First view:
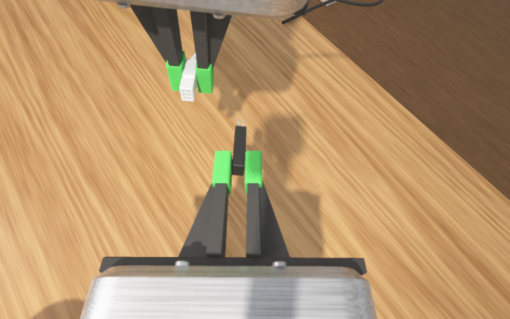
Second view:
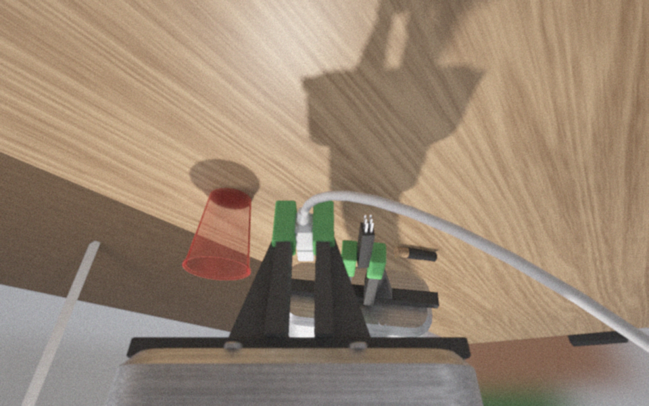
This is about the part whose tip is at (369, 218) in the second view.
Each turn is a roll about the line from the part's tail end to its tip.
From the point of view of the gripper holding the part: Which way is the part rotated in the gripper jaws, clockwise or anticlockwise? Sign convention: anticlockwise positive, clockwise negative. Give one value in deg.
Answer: -9

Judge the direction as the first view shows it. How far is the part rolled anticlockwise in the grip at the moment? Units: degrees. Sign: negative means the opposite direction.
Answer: -9

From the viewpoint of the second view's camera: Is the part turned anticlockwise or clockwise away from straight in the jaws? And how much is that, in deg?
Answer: Anticlockwise, 9 degrees
